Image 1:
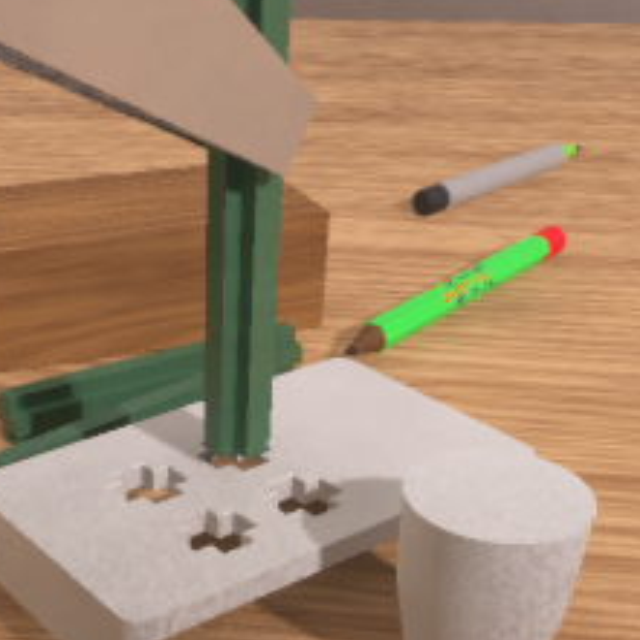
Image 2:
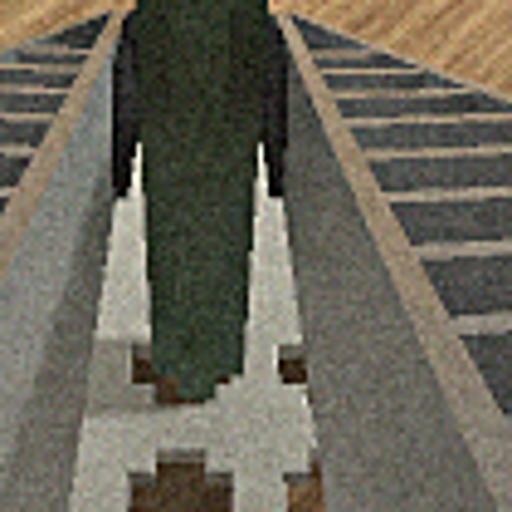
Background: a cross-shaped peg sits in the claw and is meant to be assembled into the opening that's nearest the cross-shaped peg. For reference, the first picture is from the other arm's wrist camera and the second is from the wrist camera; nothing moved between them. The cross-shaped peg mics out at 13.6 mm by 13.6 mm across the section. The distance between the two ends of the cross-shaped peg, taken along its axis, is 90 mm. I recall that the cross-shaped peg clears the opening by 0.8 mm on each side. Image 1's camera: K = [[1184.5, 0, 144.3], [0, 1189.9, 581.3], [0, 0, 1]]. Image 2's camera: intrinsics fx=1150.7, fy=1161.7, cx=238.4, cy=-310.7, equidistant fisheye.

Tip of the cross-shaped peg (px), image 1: (236, 445)
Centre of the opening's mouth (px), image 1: (234, 451)
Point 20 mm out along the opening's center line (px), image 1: (237, 366)
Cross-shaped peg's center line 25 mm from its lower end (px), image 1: (240, 336)
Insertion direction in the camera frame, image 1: [0.02, 0.82, 0.57]
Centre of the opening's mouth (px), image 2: (180, 363)
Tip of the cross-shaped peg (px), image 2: (198, 363)
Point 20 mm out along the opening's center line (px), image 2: (179, 299)
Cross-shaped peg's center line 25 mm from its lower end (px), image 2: (198, 280)
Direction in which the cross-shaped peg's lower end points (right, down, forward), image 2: [-0.03, 0.88, 0.48]
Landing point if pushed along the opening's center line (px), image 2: (198, 372)
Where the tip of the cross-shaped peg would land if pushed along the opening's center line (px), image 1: (236, 458)

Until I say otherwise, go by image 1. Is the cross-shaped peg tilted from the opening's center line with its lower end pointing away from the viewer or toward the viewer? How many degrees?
0 degrees

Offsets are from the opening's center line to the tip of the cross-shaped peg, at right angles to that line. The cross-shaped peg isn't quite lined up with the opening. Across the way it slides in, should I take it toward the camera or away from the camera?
away

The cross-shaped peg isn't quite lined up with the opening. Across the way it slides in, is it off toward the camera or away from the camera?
toward
